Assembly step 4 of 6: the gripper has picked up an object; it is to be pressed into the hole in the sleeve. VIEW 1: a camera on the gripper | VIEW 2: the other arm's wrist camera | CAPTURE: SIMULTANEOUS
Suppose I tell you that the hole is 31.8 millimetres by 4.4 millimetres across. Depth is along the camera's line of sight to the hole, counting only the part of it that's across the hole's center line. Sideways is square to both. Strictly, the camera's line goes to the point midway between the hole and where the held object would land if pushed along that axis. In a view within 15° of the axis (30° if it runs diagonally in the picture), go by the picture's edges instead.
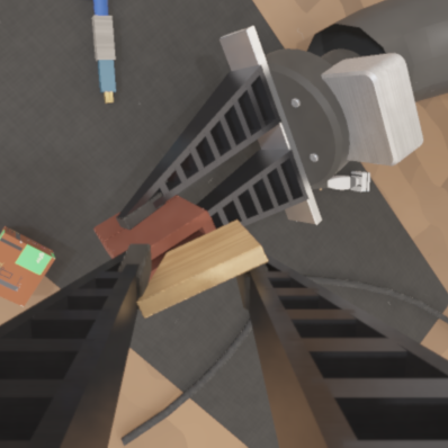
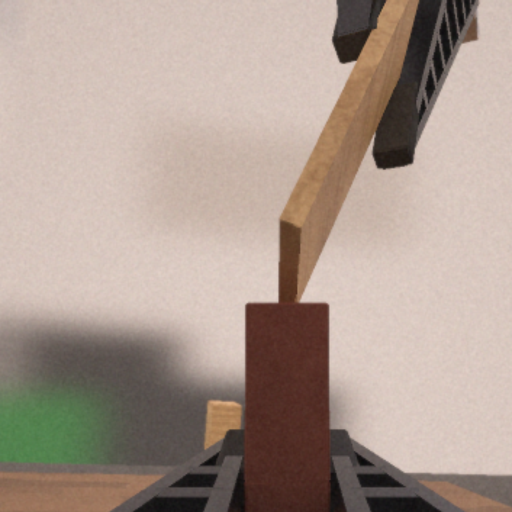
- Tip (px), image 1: (204, 240)
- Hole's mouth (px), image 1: (173, 251)
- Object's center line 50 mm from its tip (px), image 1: (203, 263)
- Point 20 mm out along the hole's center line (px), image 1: (193, 269)
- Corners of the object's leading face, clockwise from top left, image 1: (167, 252), (237, 219), (241, 228), (171, 261)
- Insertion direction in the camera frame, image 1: [-0.41, -0.17, 0.89]
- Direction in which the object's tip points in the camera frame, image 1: [0.04, 0.02, 1.00]
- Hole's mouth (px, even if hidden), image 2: (287, 315)
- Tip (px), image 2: (288, 271)
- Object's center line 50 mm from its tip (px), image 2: (372, 90)
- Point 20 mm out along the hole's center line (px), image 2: (287, 222)
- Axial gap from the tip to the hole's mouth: 7.1 mm
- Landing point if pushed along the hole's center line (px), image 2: (288, 308)
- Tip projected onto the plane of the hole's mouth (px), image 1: (196, 235)
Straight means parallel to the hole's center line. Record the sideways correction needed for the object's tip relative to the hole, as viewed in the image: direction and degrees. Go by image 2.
Right, 22.2°
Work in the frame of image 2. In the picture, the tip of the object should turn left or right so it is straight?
right
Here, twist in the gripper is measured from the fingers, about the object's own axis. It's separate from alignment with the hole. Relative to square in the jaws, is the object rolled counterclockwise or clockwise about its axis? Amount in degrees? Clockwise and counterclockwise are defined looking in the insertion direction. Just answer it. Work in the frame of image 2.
Counterclockwise, 25.0°
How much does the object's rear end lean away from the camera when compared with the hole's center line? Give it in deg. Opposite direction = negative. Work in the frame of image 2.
19.3
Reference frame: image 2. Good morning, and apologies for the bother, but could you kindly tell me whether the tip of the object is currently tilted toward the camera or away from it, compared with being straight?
Toward
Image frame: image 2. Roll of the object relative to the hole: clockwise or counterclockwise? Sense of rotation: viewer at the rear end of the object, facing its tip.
Clockwise
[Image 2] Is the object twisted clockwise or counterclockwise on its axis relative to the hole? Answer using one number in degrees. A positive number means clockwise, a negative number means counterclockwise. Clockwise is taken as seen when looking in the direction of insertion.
2.8
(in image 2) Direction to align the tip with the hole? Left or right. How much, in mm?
Left, 0.2 mm
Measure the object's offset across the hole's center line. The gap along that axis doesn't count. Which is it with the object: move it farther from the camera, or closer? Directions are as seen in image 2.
Move it farther from the camera, 12.0 mm.
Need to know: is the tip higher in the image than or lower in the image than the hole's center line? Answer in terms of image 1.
Higher
